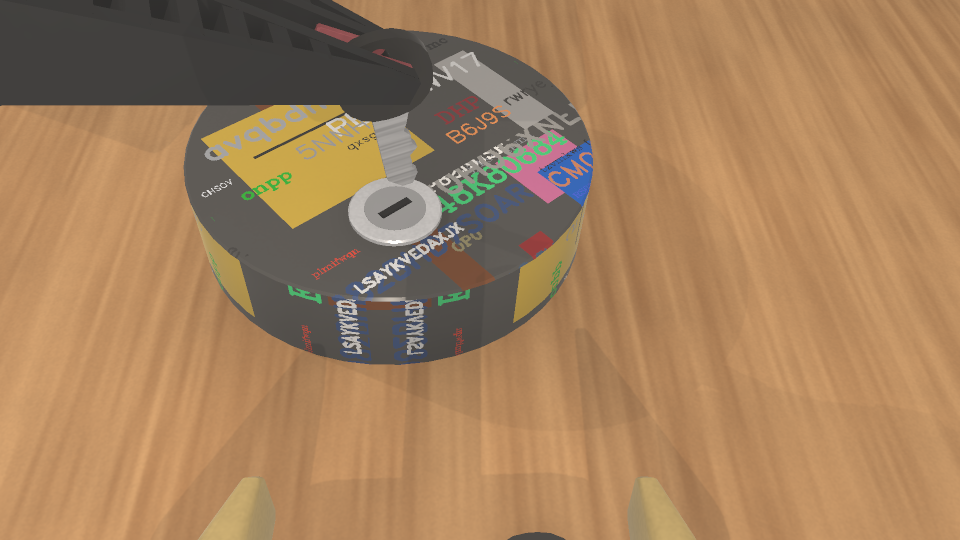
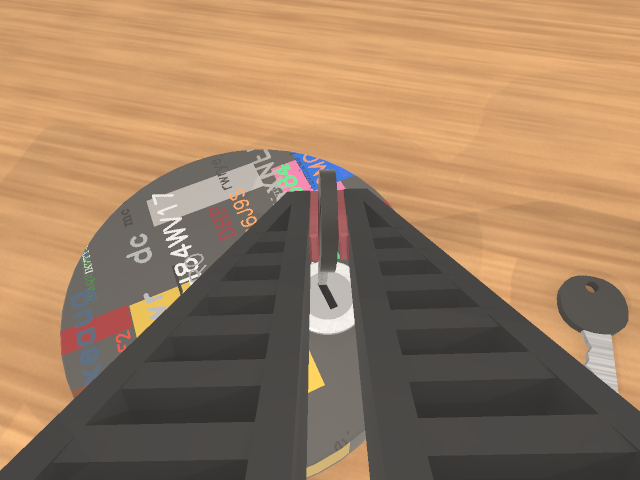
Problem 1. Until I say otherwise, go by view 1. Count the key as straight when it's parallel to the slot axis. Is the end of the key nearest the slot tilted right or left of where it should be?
right
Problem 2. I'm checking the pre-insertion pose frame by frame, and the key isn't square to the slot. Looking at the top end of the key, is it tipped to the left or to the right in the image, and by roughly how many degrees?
To the left, about 7°
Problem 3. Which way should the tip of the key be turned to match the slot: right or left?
Left
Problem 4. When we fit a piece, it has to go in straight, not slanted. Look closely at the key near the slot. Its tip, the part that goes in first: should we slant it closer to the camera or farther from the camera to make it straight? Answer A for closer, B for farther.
A
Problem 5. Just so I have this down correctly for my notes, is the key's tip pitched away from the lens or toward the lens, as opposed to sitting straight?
Away
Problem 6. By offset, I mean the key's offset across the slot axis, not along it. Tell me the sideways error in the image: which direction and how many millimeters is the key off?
Right, 2.8 mm
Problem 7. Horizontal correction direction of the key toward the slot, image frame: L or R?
L
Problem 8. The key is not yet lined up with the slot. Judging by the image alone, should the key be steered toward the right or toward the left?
Toward the left
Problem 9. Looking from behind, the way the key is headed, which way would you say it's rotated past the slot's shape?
Clockwise.
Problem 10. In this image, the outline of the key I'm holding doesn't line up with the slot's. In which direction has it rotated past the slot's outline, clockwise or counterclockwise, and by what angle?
Clockwise, 23°.
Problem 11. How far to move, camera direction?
2.0 mm toward the camera.
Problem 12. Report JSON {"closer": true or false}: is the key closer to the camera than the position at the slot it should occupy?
{"closer": false}
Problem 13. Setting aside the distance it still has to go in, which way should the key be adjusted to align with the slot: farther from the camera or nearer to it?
Nearer
